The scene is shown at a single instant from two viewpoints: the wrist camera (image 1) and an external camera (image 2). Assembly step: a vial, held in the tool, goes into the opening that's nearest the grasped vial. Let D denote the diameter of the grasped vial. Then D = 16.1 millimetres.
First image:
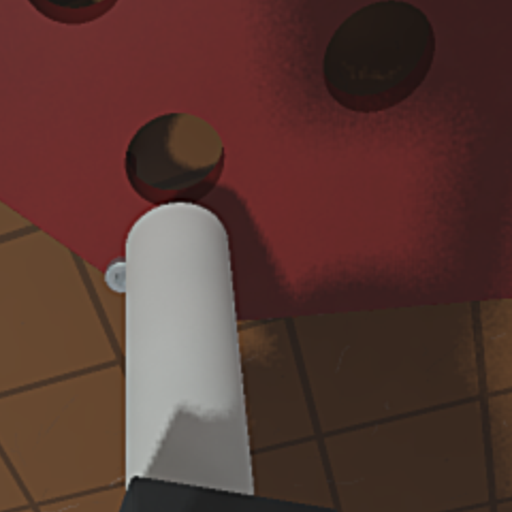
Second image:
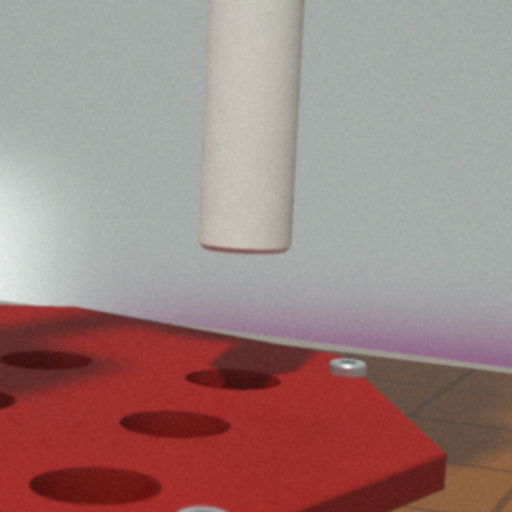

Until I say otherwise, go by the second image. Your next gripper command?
Shift the vial 1 mm to the left and 1 mm nearer to the camera. Then slide it straight in.
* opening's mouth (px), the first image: (174, 162)
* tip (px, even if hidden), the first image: (176, 246)
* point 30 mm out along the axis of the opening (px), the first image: (178, 266)
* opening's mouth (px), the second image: (233, 379)
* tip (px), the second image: (244, 249)
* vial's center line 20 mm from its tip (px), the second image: (250, 132)
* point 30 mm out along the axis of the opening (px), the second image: (241, 208)
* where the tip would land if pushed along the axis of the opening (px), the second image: (237, 378)
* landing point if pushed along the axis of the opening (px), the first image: (173, 168)
